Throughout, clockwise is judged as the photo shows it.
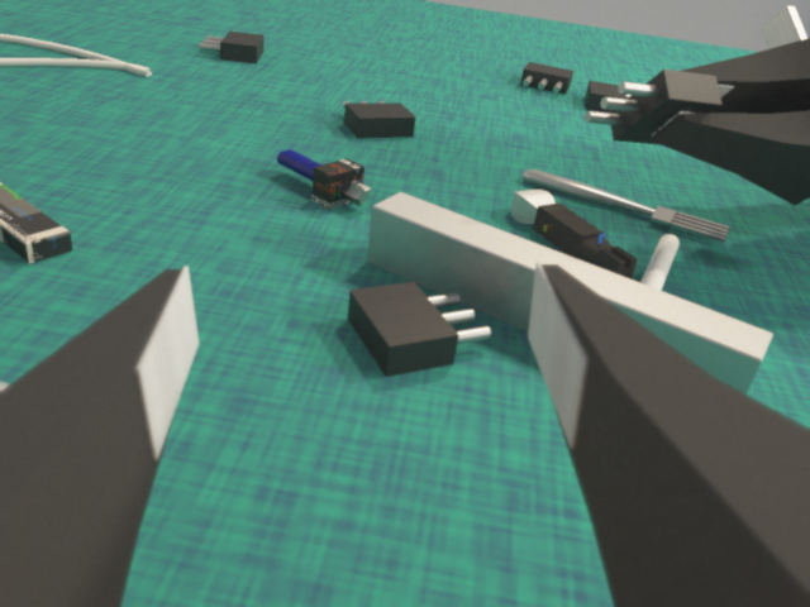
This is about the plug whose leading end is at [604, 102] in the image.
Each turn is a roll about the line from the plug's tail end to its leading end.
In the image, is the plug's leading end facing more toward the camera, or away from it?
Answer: toward

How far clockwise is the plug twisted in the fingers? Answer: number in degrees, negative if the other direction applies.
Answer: 5
